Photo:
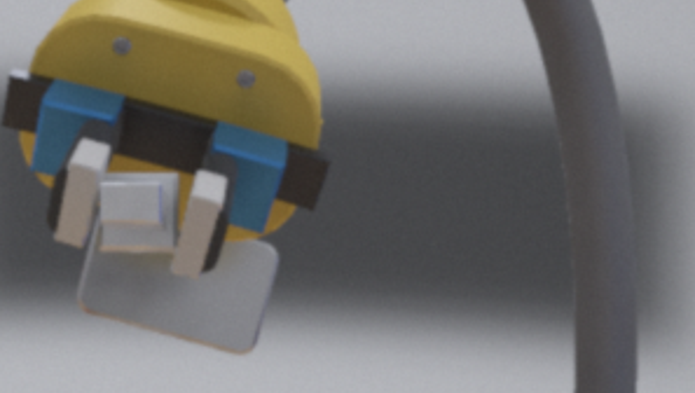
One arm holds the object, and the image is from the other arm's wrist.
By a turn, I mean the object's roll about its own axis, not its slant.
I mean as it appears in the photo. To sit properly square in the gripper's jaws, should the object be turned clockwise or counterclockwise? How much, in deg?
clockwise, 15°
